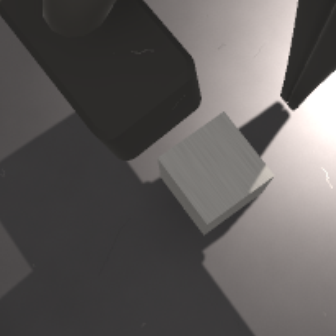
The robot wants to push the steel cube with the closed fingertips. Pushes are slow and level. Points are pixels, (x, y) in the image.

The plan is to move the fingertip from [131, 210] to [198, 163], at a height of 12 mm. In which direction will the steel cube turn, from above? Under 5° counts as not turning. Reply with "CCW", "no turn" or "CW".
CW
